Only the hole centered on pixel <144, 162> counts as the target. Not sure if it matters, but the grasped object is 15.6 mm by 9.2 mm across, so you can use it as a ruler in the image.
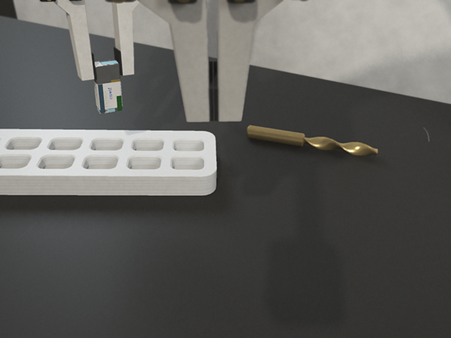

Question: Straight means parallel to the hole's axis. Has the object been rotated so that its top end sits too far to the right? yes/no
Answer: yes
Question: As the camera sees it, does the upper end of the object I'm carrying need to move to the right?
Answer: No
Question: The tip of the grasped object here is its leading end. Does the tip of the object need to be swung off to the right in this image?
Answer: Yes.
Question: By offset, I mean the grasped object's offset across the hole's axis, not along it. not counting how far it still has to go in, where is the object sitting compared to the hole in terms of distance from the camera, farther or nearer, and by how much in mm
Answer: farther, 8.5 mm
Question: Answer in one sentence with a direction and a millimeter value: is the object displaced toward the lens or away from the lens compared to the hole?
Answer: It is displaced 8.5 mm away from the lens.
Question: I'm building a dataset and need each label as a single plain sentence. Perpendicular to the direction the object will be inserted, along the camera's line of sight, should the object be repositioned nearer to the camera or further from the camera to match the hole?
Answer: It should be repositioned nearer to the camera.
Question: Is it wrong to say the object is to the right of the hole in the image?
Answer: Yes
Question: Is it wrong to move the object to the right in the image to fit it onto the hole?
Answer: No
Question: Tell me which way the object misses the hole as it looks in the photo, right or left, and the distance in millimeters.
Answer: Left, 19.8 millimeters
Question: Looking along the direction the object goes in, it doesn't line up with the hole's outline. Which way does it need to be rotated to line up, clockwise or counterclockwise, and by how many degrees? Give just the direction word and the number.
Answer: clockwise 27
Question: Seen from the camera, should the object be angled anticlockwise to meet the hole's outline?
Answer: No
